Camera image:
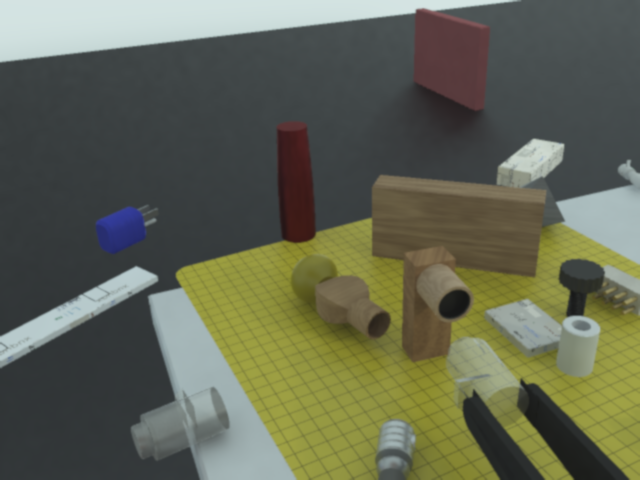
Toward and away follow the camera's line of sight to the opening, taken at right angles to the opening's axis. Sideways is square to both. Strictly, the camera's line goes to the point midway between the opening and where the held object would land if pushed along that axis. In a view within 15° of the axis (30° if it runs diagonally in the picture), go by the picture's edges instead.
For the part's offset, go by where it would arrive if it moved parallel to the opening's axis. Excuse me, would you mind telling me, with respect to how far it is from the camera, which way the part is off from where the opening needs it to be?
Too far from the camera

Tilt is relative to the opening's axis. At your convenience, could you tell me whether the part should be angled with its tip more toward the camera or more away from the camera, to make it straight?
Toward

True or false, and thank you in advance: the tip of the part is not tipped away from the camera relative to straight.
False

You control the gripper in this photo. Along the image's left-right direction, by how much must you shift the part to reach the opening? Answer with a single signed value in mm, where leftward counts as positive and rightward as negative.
-13.1 mm
